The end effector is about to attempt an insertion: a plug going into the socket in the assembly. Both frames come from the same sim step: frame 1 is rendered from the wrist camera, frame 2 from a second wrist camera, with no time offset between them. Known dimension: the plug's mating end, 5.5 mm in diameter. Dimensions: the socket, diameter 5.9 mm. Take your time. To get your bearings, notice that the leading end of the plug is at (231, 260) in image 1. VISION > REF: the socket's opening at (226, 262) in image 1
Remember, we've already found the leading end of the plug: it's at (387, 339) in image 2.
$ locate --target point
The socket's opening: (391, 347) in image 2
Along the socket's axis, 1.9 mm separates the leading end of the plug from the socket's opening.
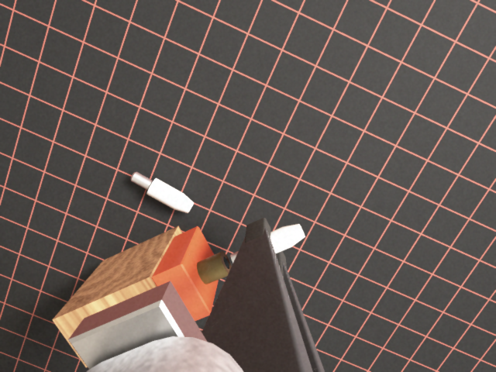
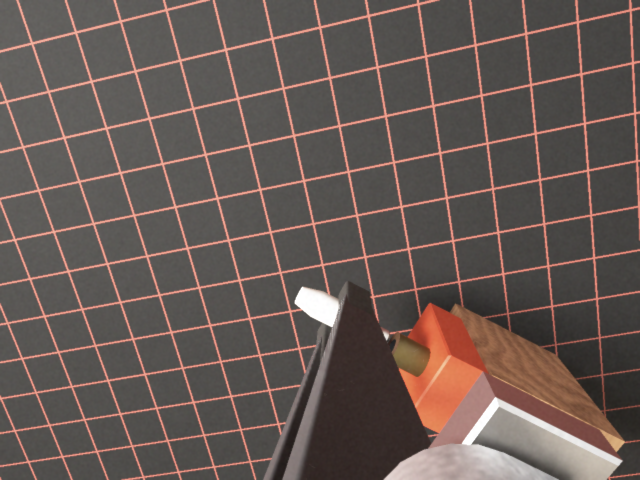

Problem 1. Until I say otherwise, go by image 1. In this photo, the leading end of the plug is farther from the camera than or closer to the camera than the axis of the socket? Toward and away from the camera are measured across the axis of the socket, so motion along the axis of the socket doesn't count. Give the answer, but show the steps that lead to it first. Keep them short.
Image 1: tip at (231, 260), socket at (226, 262)
Image 2: tip at (387, 339), socket at (391, 347)
Let g be the gap along the axis, d the offset away from image 1's camera, and s the offset downward in image 1
s ≈ 0.0 mm
In image 1 it looks 2.6 mm out along the axis: 0.96 g + 0.29 d = 2.6
In image 2 it looks -1.8 mm across the axis (down is positive): -0.71 d - 0.7 s = -1.8
Solving: g = 1.9 mm, d = 2.5 mm
=> farther

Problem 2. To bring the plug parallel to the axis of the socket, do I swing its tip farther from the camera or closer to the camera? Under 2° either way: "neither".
neither
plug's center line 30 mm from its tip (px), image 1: (292, 234)
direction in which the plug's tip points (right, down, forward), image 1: [-0.89, 0.41, 0.17]
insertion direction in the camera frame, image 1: [-0.89, 0.41, 0.17]
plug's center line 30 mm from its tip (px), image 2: (310, 300)
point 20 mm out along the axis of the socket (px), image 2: (339, 321)
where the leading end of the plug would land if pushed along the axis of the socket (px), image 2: (392, 341)
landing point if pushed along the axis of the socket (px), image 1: (227, 262)

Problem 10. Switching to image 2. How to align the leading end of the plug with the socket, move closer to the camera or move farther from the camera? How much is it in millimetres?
closer, 1.8 mm

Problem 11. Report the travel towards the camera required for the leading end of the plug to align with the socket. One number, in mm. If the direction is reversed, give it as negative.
1.8
